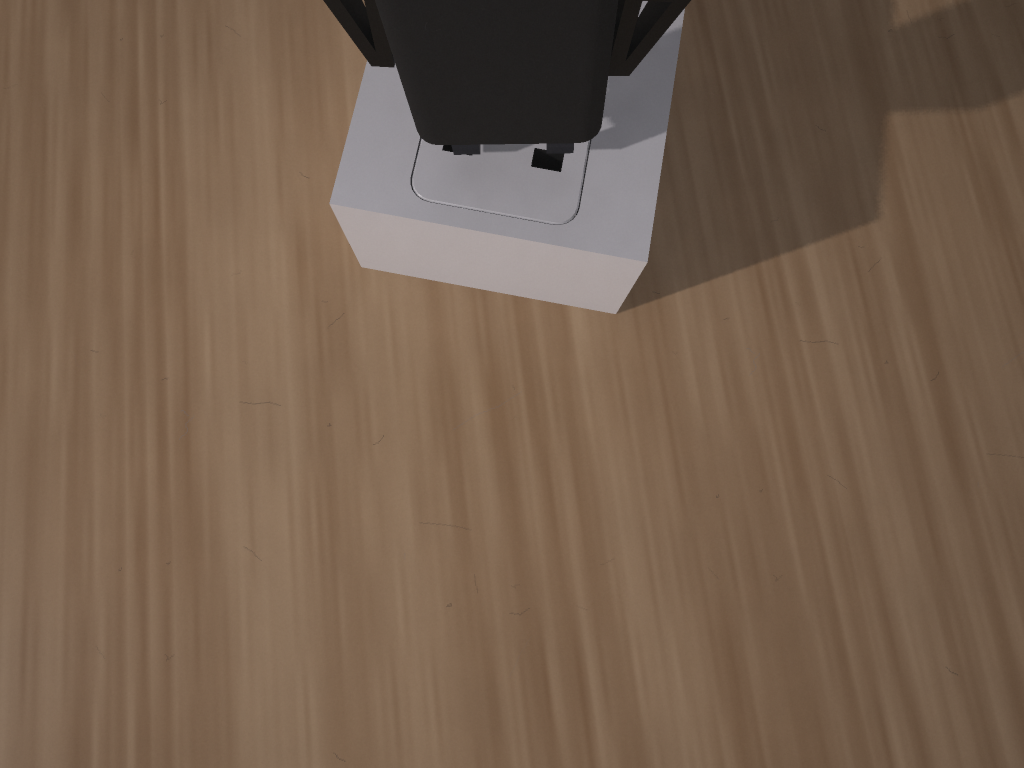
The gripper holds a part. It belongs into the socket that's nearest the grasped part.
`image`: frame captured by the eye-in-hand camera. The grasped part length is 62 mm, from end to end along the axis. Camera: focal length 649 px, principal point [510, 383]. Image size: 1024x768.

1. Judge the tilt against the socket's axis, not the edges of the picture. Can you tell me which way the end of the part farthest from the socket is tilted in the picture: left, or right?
Left
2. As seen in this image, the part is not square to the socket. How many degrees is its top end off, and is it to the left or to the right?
5 degrees, to the left
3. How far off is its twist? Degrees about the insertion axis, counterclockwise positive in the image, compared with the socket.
+9
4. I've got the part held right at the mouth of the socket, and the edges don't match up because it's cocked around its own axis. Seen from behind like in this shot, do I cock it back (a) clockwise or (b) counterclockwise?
a
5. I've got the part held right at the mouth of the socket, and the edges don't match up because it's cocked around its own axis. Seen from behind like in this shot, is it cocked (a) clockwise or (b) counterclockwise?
b
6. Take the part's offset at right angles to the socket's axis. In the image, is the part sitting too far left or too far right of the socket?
Right
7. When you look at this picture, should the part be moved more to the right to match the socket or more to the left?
left
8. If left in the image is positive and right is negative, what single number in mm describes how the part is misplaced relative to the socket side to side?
-2.4 mm
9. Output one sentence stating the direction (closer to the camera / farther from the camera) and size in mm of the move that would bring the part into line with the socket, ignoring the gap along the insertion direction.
Move it 1.4 mm farther from the camera.
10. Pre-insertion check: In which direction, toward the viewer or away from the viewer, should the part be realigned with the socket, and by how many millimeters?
Away from the viewer, 1.4 mm
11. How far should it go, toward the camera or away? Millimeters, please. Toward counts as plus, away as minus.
-1.4 mm
